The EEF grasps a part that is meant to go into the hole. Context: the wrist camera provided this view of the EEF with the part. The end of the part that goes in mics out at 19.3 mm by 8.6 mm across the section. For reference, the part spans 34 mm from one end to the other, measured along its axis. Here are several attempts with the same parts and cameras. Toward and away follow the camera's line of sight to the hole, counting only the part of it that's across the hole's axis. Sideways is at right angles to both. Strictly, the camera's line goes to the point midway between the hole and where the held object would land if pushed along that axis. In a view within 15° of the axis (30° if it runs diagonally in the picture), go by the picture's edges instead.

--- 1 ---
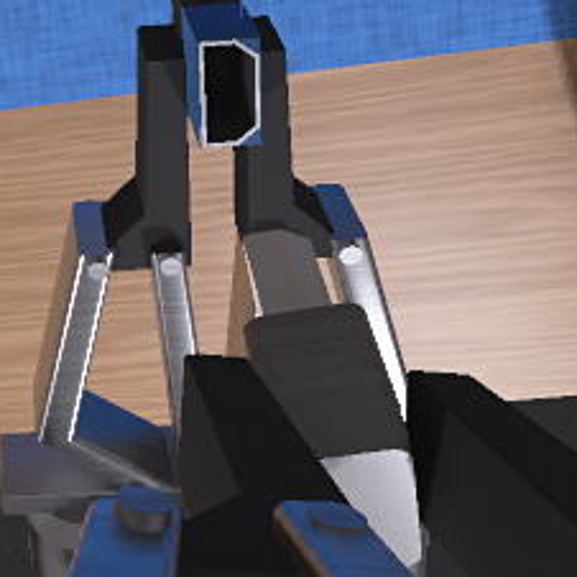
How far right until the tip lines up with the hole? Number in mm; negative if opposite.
4

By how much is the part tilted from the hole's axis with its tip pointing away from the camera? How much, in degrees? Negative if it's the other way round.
-13.3
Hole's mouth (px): (230, 93)

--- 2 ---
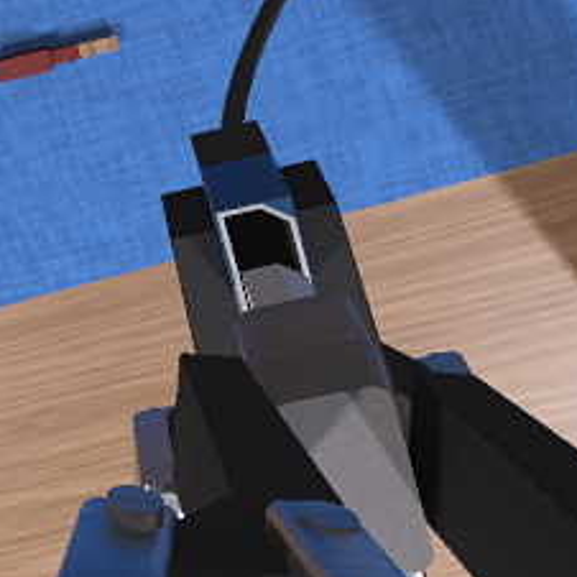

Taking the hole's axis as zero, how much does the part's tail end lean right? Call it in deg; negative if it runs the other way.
0.5
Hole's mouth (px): (270, 270)
